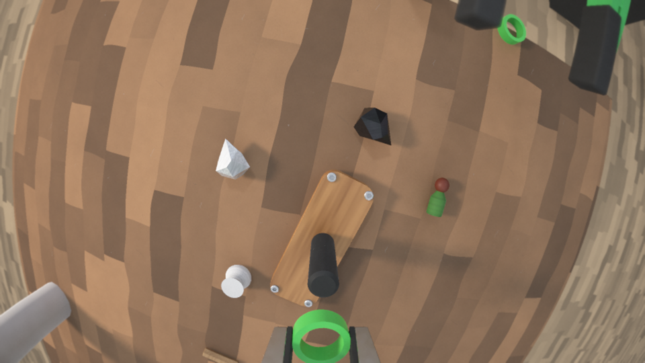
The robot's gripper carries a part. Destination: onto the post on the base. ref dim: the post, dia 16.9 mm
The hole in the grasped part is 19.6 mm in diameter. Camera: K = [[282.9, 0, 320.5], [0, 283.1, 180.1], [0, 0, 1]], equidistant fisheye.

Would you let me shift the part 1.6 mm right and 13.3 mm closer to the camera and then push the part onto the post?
Not yet. Swing the part's tail end 3° left and 4° farther from the camera, pivoting on its leading end. Then make that move, and push it straight on.
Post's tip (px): [323, 286]
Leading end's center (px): [320, 331]
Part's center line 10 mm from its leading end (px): [321, 343]
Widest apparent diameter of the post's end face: 24 px
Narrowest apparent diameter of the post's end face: 21 px
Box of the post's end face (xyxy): [311, 275, 335, 296]
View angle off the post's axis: 30°
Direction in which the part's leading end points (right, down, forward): [-0.06, -0.08, 0.99]
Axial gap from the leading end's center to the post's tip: 22.2 mm
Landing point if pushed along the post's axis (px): [320, 306]
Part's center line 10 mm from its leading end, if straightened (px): [320, 345]
